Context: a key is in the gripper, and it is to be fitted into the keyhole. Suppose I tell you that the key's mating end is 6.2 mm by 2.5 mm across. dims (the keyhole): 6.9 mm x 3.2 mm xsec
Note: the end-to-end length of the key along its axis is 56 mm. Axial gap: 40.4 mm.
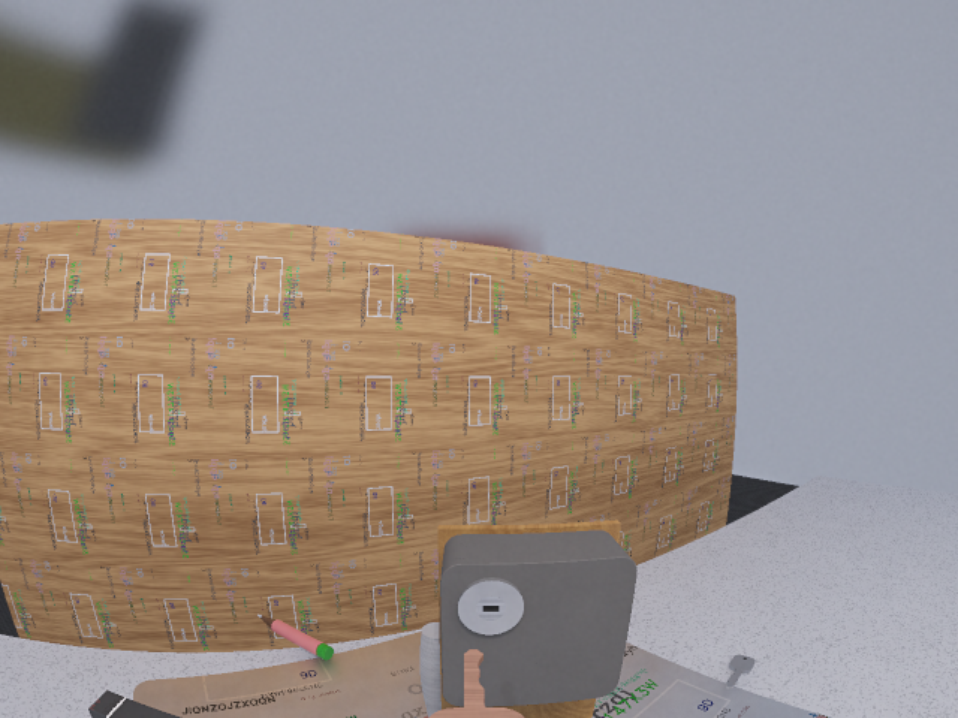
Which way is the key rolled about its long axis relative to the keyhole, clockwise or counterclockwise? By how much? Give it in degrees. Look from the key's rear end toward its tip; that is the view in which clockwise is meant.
Unclear from this view: somewhere between 19° clockwise and 9° counterclockwise. A closer look or another angle would help.
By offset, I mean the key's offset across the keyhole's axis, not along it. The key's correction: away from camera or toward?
Away from the camera.
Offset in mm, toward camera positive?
7.8 mm
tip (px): (473, 651)
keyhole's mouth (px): (491, 608)
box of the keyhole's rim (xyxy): [482, 605, 499, 612]
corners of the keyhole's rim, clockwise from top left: (482, 605), (499, 605), (499, 611), (482, 612)
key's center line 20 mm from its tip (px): (474, 690)
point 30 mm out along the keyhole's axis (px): (495, 650)
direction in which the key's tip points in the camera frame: [-0.01, 0.02, 1.00]
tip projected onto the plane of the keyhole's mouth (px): (471, 594)
